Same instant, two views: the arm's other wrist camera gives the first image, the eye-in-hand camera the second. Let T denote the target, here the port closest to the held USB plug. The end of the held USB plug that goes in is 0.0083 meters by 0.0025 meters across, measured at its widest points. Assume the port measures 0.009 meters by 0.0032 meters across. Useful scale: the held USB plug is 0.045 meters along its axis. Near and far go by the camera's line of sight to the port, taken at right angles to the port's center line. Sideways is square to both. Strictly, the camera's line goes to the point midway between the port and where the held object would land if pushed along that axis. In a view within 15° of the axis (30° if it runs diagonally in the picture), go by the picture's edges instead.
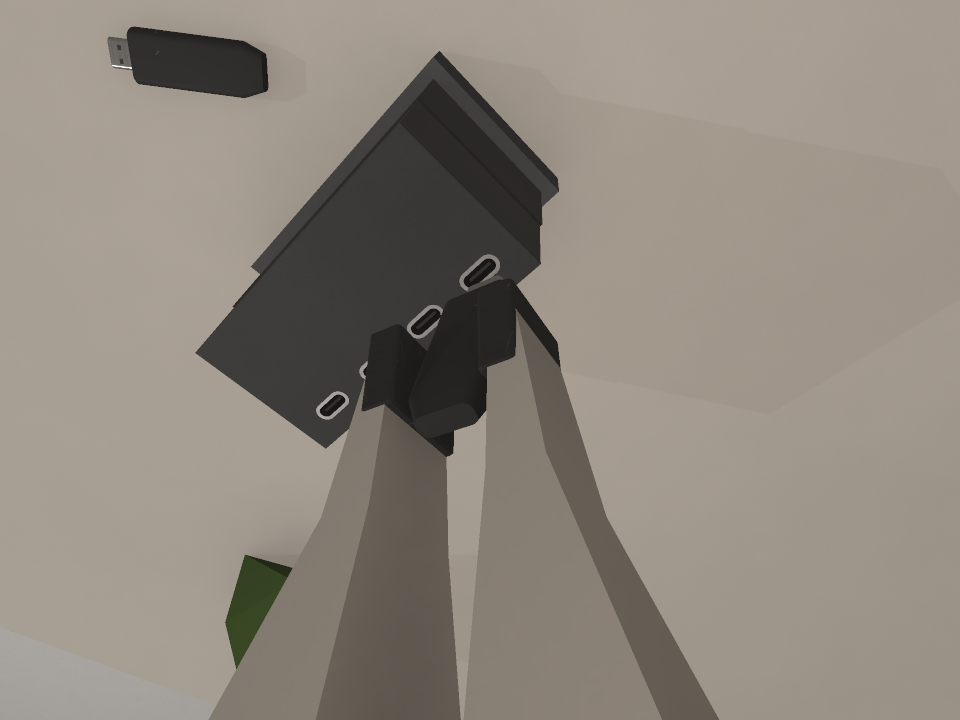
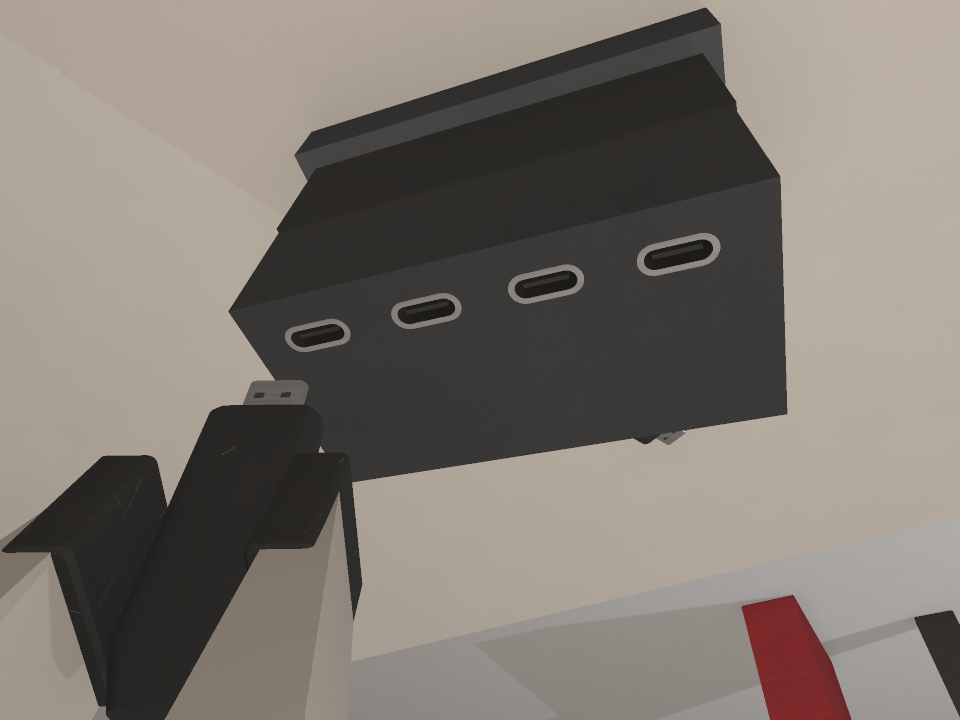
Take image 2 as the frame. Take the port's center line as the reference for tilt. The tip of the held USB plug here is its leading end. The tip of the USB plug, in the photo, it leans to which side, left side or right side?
left
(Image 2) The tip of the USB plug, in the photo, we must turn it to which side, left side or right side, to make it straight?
right
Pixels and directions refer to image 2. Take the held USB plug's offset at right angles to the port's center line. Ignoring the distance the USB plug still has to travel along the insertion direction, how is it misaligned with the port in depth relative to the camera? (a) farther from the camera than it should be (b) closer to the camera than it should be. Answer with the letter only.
a
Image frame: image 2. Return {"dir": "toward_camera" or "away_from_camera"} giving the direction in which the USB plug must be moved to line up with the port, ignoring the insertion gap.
{"dir": "toward_camera"}
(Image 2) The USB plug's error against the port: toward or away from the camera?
Away
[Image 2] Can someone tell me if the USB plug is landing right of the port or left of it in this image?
It's landing left of it.
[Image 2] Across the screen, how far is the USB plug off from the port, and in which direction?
2.0 mm to the left
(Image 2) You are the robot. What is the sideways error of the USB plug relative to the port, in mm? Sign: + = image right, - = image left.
-2.0 mm
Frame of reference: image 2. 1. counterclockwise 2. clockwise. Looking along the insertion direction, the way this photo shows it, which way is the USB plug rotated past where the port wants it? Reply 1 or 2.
2
